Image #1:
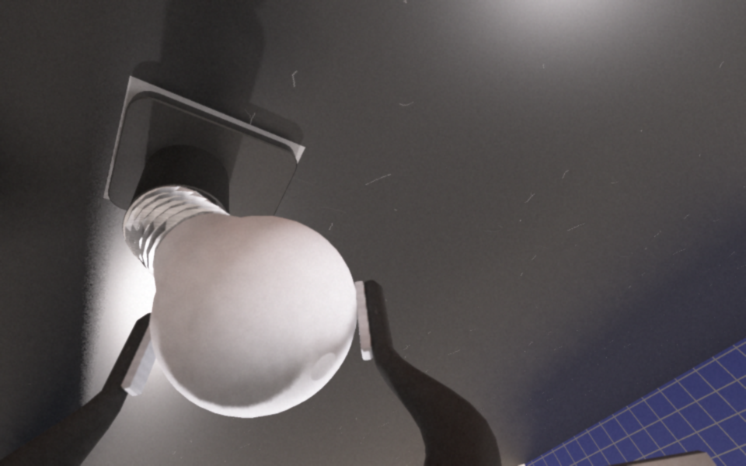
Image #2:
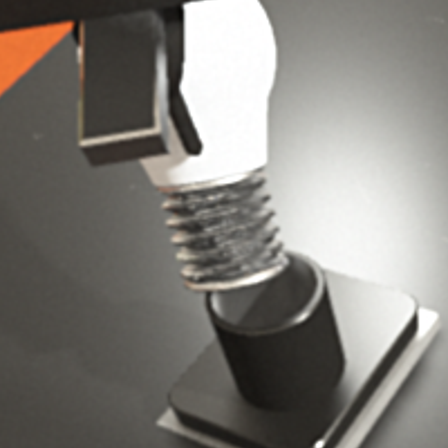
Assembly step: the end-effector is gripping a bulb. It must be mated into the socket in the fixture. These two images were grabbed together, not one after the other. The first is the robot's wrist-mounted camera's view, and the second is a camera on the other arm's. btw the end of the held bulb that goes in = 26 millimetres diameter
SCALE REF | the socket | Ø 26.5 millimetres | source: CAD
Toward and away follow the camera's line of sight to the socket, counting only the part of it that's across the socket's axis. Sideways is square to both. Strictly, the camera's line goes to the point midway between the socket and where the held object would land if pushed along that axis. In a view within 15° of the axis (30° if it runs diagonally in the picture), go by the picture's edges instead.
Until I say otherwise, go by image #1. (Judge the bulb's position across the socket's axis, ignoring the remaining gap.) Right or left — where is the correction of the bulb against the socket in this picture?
Right

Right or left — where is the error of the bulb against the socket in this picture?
Left

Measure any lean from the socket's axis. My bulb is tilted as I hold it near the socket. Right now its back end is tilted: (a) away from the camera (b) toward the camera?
b

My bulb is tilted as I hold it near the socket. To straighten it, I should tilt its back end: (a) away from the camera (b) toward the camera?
a

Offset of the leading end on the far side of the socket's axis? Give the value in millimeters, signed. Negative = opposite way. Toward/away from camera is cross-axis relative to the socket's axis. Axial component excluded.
-4.3

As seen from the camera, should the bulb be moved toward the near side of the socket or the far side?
far

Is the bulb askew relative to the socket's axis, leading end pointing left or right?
left
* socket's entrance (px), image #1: (180, 224)
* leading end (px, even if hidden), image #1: (169, 223)
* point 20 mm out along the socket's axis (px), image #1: (174, 263)
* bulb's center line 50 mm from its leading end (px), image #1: (254, 302)
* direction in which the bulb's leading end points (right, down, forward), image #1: [-0.73, -0.38, 0.57]
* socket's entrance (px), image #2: (265, 289)
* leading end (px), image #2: (237, 276)
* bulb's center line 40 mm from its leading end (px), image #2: (194, 112)
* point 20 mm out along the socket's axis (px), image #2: (245, 228)
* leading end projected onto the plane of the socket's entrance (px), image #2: (243, 294)
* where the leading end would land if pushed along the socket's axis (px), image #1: (171, 212)

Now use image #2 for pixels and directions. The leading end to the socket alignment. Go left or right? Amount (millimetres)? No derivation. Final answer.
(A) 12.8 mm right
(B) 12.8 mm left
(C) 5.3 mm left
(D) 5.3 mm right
D

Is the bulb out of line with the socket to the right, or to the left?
left

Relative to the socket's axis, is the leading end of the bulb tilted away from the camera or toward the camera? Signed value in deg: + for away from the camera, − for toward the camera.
-28

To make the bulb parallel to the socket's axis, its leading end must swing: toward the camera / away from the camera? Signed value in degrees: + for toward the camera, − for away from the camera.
-28
